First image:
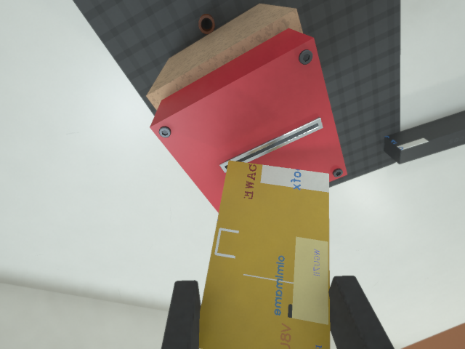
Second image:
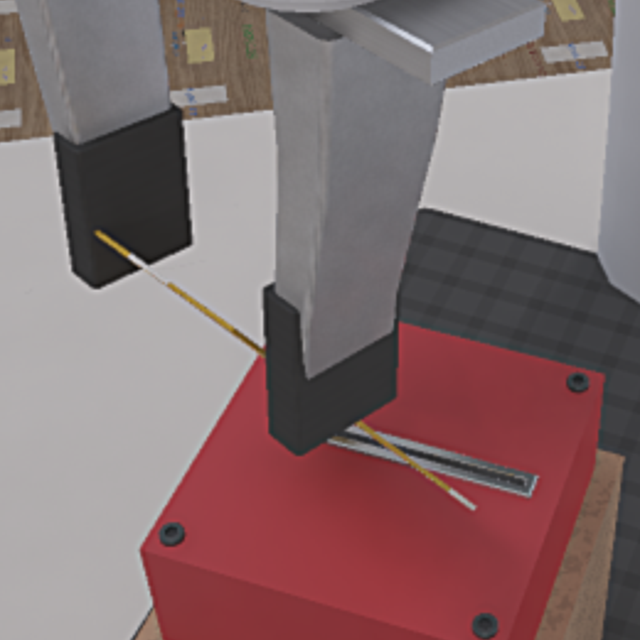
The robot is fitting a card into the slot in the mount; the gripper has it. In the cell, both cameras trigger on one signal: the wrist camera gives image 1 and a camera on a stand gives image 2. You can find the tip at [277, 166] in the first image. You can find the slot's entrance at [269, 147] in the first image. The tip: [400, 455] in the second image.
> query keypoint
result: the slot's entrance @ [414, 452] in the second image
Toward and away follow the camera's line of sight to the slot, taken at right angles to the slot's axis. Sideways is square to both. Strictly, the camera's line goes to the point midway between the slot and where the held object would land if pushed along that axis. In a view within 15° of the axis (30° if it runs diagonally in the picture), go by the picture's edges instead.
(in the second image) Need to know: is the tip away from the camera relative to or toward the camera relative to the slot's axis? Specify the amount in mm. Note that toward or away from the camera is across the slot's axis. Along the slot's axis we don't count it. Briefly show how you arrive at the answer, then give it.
The second image: tip at [400, 455], slot at [414, 452]
The first image: tip at [277, 166], slot at [269, 147]
Let g be the gap along the axis, d the offset away from the second image's camera, and s the offset to the right in the second image
s ≈ -3.4 mm
In the second image it looks -0.5 mm out along the axis: 0.62 g + 0.79 d + 0.01 s = -0.5
In the first image it looks 11.4 mm out along the axis: 0.55 g - 0.76 d - 0.35 s = 11.4
Solving: g = 8.5 mm, d = -7.3 mm
=> toward, 7.3 mm

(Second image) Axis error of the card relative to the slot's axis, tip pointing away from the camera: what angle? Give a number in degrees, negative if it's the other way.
9

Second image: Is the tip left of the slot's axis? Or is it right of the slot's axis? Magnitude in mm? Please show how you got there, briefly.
Tip at [400, 455], slot at [414, 452]
Gap along the axis ≈ 8.6 mm
Pushed straight in, it lands at [401, 477]
Its miss has a component of 14.5 px left
Scale that way ≈ 4.23 px/mm
Offset = 14.5 / 4.23 = 3.4 mm
=> left, 3.4 mm

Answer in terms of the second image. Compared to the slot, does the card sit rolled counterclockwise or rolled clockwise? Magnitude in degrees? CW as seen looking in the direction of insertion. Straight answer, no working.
clockwise, 27 degrees

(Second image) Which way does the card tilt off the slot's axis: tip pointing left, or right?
right

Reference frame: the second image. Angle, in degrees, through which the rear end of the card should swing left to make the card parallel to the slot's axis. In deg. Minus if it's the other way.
-31
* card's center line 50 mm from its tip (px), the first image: [268, 264]
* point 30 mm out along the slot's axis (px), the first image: [283, 181]
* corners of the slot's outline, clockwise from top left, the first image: [224, 166], [317, 123], [318, 126], [226, 169]
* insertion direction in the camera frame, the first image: [-0.09, -0.60, 0.80]
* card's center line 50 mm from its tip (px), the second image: [271, 359]
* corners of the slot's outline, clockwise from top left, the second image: [311, 420], [525, 478], [522, 485], [307, 427]
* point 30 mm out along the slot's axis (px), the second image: [412, 369]
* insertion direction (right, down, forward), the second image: [-0.04, 0.73, 0.68]
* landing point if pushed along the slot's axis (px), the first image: [274, 158]
